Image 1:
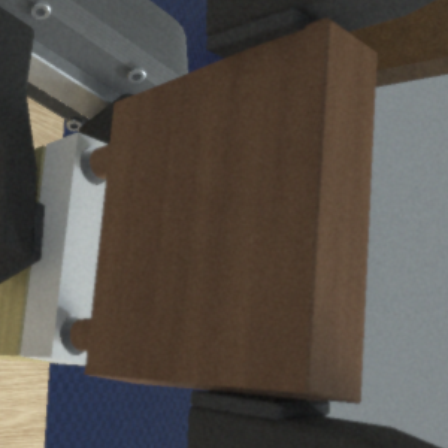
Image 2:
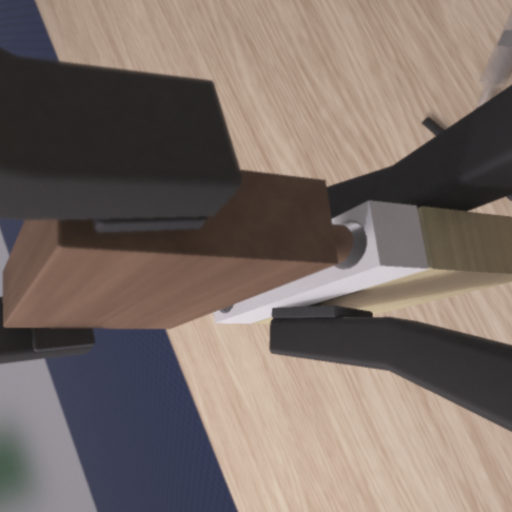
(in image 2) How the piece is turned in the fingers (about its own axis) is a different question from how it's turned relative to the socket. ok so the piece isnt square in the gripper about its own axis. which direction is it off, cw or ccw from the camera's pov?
cw

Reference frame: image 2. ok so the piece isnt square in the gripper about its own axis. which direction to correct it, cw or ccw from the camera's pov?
ccw

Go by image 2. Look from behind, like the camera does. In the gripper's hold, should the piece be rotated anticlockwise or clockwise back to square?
It should be rotated anticlockwise by 7 degrees.
